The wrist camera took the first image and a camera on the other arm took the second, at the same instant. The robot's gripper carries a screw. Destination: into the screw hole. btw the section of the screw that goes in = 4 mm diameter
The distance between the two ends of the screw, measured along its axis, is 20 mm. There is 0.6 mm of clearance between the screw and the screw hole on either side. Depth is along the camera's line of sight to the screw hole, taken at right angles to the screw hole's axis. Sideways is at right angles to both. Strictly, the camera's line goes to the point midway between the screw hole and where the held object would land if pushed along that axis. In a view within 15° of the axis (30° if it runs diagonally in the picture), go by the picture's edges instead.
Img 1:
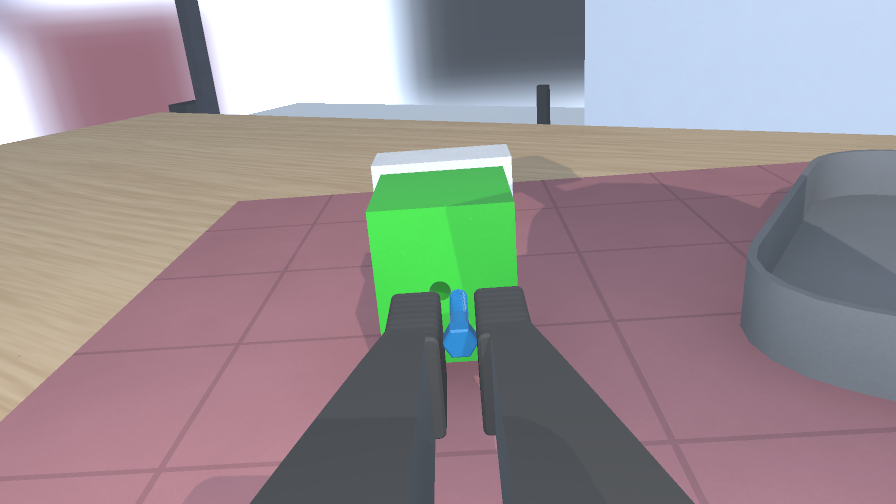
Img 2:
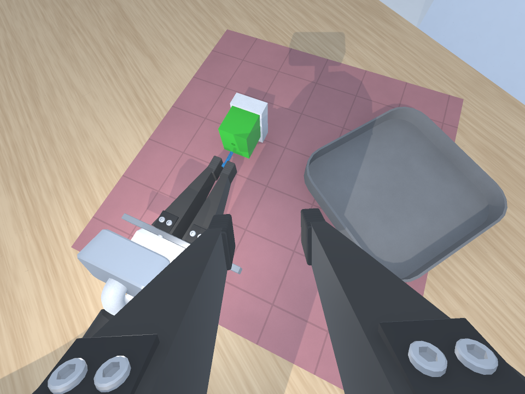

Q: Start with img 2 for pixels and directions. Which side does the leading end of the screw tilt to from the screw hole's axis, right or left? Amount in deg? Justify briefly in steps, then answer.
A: Leading end at (231, 152)
10 mm back along its center line: (227, 159)
If it were straight, that would be at (227, 159)
The difference has a component of 0.2 px right
At about 0.91 px/mm, that's 0.2 / 0.91 = 0.2 mm
Its rear end leans asin(0.2 / 10) = 1° that way, so its leading end points left
Answer: left, 1 degree
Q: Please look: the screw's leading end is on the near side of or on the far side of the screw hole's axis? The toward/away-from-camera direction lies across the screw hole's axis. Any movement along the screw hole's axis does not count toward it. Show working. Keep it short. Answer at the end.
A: Img 2: leading end at (231, 152), screw hole at (233, 144)
Img 1: leading end at (458, 296), screw hole at (440, 291)
Let g be the gap along the axis, d the offset away from img 2's camera, and s the offset to the right in img 2
s ≈ 2.8 mm
In img 2 it looks 8.3 mm out along the axis: 0.9 g + 0.44 d = 8.3
In img 1 it looks 1.1 mm out along the axis: 0.42 g + 0.87 d + 0.25 s = 1.1
Solving: g = 11.8 mm, d = -5.2 mm
Answer: near side
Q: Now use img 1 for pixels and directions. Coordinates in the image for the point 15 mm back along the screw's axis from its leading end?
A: (459, 331)
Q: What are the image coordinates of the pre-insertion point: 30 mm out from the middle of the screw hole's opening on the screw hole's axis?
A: (438, 354)
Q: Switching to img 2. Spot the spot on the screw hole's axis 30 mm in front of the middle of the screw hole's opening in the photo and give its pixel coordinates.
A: (221, 165)
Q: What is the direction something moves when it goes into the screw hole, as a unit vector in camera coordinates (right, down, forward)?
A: [0.41, -0.86, 0.32]
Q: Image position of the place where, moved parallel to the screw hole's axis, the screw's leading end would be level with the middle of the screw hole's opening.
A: (236, 143)
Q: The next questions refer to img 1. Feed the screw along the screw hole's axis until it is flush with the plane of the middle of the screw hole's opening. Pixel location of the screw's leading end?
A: (457, 275)
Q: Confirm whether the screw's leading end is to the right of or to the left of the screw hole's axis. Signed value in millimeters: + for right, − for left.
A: 4.2
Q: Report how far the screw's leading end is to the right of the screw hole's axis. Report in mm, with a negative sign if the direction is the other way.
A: 4.2
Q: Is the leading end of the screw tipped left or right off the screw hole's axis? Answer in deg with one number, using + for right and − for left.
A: 0
